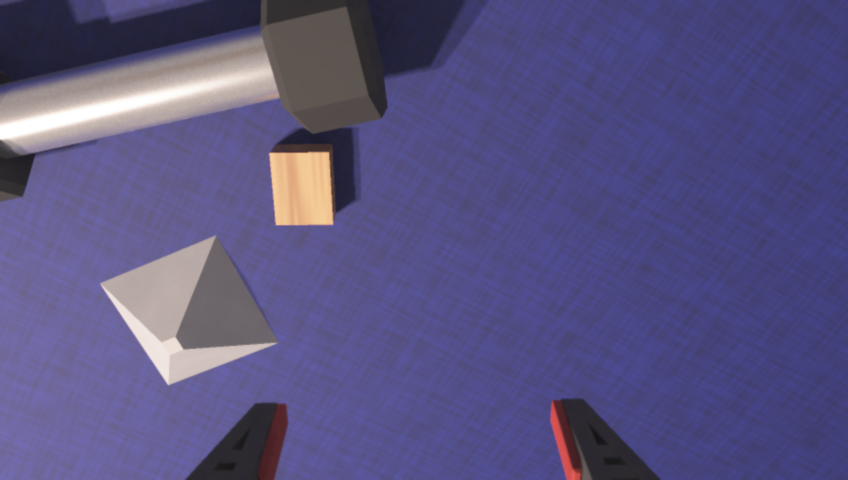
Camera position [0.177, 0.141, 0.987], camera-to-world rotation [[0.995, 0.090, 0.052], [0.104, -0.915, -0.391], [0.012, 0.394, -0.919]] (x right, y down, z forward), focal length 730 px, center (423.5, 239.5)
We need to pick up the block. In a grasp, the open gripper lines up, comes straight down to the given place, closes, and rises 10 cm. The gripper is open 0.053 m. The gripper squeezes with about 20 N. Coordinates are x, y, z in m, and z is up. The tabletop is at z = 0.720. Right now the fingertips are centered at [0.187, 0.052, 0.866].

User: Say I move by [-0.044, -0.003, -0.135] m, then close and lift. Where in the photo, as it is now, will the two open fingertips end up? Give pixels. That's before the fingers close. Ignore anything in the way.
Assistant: [225, 186] and [368, 184]

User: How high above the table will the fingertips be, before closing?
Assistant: 0.010 m

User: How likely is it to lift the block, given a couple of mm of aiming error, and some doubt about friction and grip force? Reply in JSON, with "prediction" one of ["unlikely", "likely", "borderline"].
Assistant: {"prediction": "borderline"}

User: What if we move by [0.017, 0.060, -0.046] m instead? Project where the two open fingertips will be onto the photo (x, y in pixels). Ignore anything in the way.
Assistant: [400, 79] and [631, 76]

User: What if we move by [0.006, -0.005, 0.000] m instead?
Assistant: [318, 436] and [577, 433]

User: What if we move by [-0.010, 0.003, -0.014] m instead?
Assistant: [252, 359] and [496, 356]
